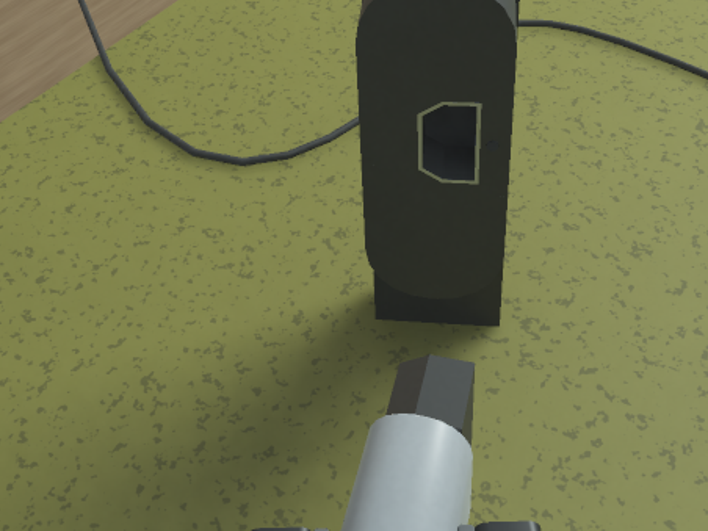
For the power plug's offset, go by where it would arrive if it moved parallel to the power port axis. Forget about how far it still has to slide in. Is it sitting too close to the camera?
Yes
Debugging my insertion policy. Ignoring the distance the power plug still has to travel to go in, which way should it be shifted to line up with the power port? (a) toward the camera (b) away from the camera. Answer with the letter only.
b
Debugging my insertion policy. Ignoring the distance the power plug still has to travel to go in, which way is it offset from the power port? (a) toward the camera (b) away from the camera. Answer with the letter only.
a
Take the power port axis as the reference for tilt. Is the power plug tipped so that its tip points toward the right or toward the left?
Its tip points toward the right.
